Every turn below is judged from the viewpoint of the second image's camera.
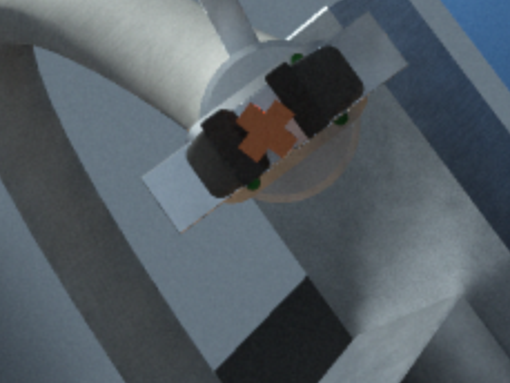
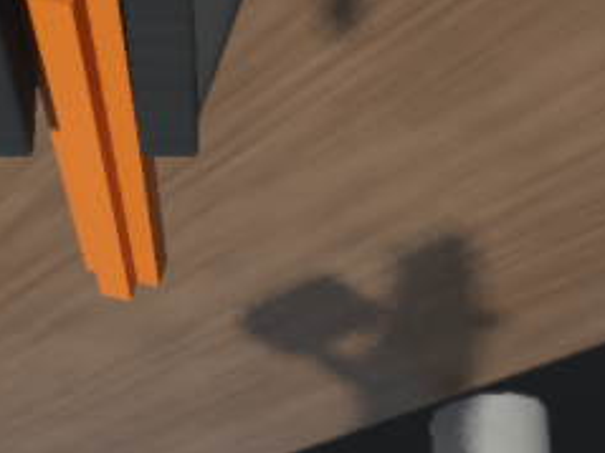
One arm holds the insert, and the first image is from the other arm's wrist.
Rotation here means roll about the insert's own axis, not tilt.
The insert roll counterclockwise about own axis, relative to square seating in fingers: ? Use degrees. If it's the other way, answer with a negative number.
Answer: -15.7
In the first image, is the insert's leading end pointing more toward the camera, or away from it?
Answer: toward
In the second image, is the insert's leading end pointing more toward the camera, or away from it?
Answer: away
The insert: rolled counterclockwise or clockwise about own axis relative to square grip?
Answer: clockwise
